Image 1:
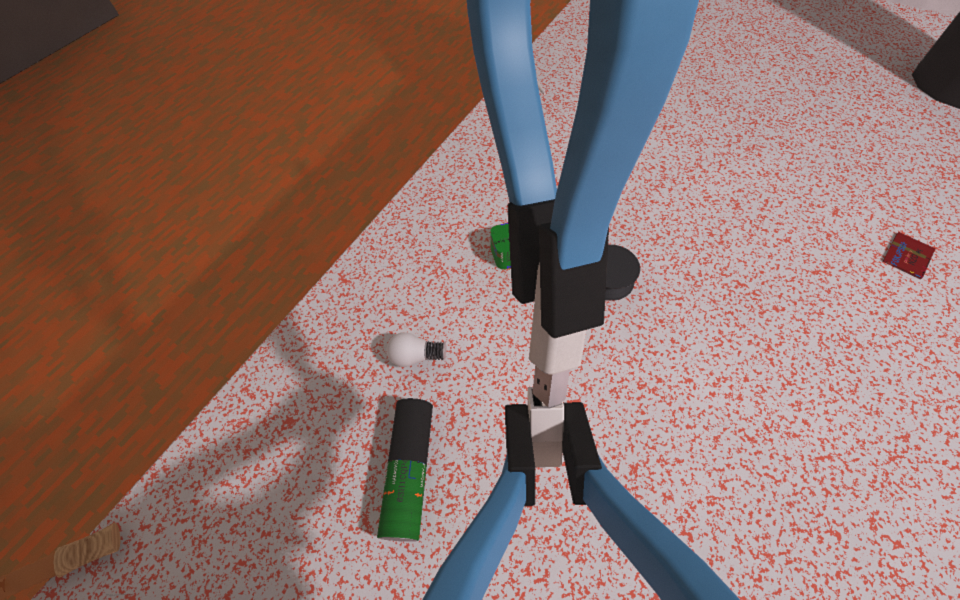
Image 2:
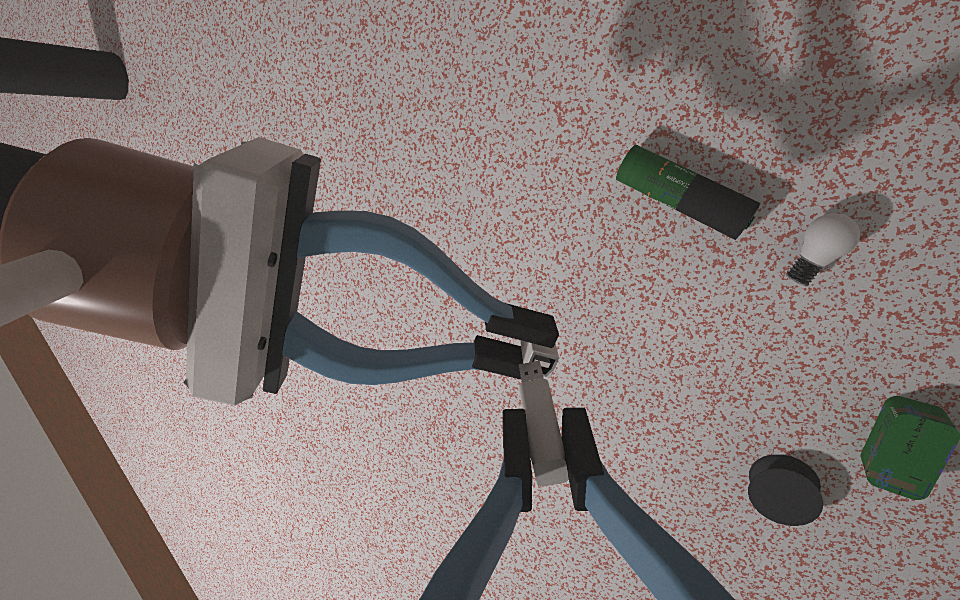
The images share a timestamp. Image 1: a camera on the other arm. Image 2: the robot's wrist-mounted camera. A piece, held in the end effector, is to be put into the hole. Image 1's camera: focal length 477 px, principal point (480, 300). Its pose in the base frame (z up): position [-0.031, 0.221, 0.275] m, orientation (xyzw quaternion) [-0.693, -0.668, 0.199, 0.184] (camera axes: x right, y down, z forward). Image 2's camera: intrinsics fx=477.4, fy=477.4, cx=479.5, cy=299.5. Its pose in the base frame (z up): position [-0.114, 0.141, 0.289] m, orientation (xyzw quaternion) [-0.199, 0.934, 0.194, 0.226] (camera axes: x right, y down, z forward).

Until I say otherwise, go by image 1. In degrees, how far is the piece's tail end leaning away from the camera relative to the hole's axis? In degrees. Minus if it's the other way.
5
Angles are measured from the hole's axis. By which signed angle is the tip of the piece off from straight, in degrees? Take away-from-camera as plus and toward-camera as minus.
-5°
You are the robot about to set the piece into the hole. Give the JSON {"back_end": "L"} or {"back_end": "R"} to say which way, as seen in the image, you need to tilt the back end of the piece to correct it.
{"back_end": "L"}
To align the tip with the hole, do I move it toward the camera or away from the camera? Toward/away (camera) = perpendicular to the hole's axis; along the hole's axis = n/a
Away
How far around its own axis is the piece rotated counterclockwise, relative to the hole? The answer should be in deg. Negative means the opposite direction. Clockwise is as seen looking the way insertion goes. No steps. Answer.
30
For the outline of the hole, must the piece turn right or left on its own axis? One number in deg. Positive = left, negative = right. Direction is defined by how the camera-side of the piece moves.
30
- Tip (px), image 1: (549, 397)
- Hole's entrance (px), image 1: (545, 397)
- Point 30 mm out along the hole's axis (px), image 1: (546, 312)
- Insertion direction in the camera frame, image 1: [0.05, 0.89, 0.46]
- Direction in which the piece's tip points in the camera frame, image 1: [-0.05, 0.92, 0.39]
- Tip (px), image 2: (530, 369)
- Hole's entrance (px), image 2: (541, 364)
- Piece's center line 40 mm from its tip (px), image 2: (548, 457)
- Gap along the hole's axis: 3.5 mm
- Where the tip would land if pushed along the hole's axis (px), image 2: (529, 363)
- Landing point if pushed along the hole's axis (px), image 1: (549, 407)
